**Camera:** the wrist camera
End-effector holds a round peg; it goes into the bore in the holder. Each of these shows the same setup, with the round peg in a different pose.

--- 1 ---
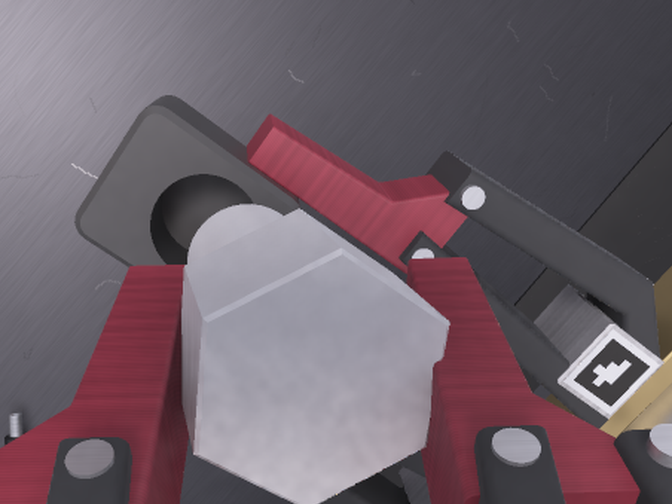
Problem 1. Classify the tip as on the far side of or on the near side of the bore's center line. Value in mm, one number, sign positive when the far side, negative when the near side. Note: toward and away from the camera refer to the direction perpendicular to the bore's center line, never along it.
0.0
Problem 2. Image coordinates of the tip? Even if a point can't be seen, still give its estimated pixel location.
(244, 259)
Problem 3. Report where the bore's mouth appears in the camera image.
(205, 229)
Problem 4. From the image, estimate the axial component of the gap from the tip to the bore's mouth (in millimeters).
13.5

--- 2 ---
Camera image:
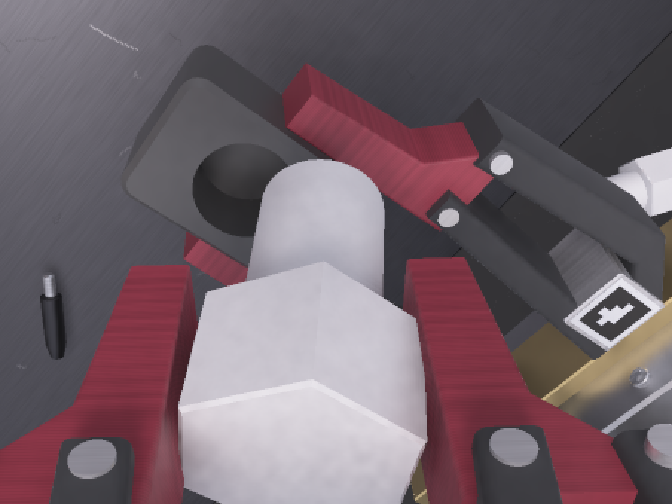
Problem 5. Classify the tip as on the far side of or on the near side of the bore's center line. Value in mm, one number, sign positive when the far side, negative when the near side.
-10.5
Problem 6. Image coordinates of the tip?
(323, 203)
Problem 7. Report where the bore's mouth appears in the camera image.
(244, 192)
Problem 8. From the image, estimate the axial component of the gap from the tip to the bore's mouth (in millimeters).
23.7

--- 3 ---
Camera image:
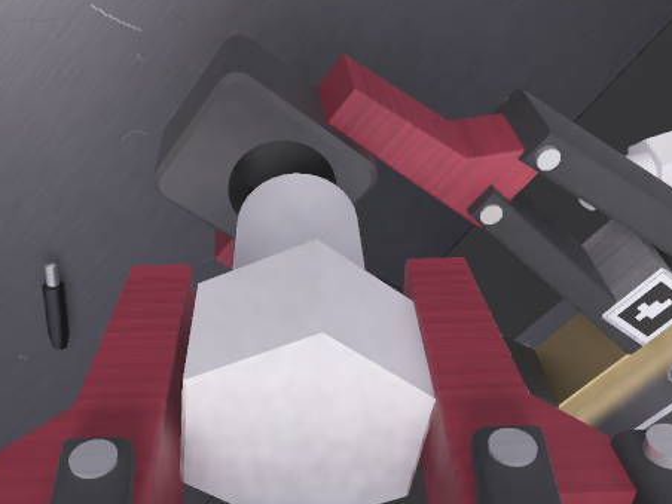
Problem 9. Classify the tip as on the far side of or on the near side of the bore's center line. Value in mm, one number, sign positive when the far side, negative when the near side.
-3.7
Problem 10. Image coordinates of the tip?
(297, 222)
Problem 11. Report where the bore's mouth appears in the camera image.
(282, 190)
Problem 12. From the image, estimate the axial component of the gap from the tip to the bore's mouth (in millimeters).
17.4

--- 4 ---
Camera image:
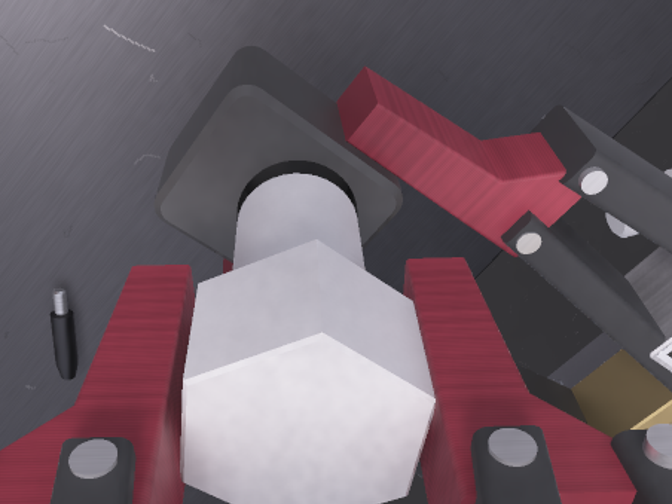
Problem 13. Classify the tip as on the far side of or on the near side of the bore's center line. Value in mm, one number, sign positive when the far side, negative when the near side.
0.0
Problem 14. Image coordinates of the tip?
(297, 222)
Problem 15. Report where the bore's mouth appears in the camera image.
(297, 216)
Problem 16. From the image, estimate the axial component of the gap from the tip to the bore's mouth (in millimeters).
2.2

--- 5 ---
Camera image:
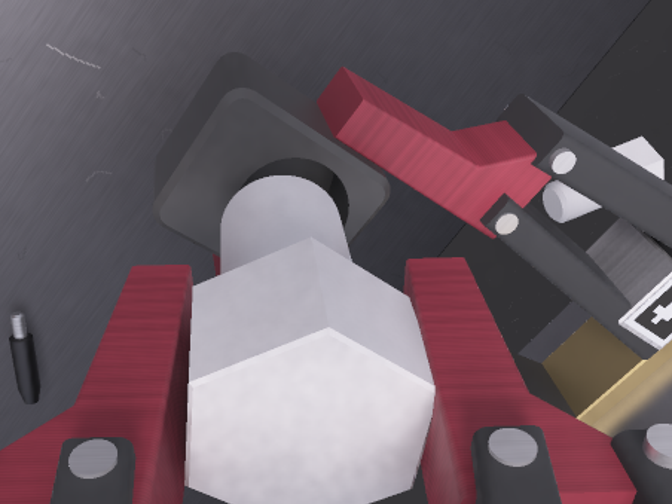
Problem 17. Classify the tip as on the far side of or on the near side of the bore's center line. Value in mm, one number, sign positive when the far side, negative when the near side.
-2.1
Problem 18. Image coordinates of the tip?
(280, 224)
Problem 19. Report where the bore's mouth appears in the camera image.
(292, 212)
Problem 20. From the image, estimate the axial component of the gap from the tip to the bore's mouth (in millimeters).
7.1

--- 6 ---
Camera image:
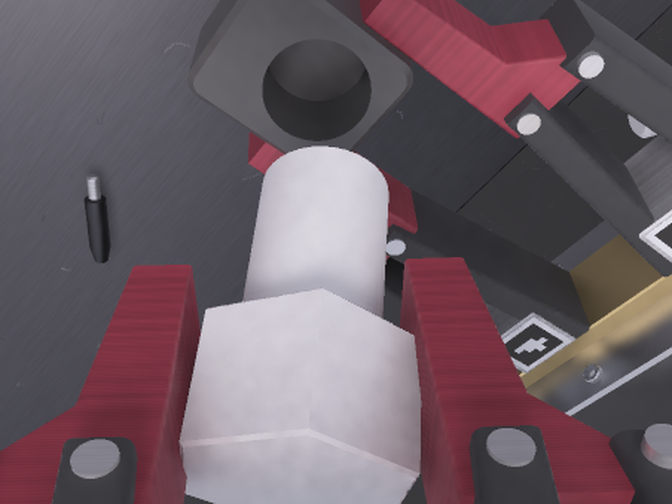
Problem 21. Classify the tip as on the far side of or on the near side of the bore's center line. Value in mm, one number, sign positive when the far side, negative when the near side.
+0.2
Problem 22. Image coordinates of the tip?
(326, 184)
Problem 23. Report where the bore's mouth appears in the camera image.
(316, 92)
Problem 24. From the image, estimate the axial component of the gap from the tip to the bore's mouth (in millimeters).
29.9

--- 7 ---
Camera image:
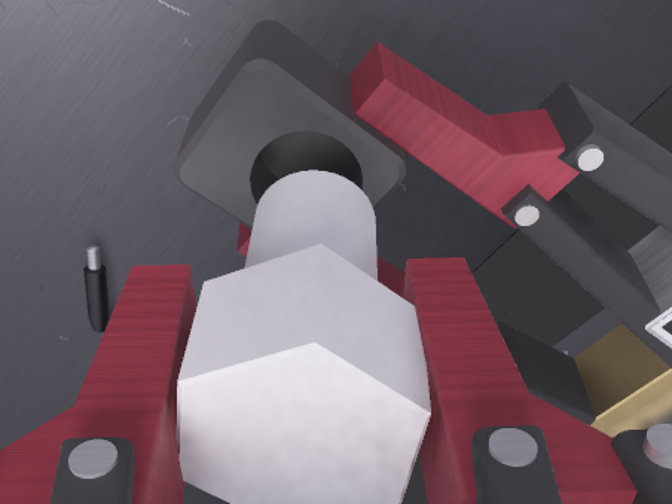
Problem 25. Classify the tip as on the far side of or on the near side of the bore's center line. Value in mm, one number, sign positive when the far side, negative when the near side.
-1.1
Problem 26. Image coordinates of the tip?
(315, 218)
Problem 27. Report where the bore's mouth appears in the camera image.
(306, 183)
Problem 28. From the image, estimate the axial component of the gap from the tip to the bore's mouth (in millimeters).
13.4

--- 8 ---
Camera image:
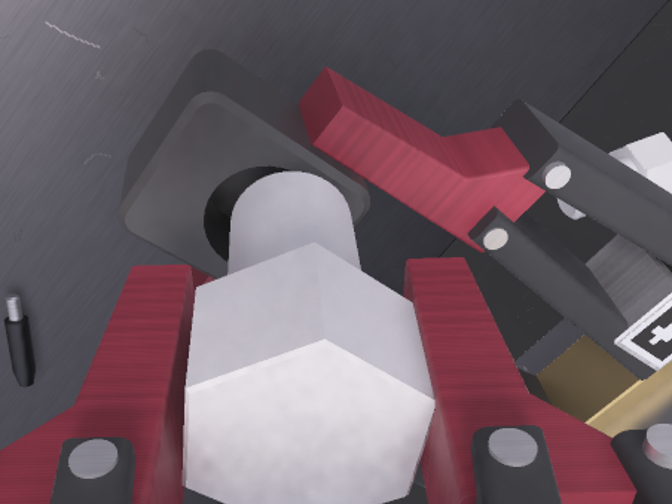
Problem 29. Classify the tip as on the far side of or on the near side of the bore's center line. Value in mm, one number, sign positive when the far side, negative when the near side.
-0.1
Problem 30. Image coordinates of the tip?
(290, 219)
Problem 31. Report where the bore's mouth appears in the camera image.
(265, 221)
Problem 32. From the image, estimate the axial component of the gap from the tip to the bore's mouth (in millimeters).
0.6
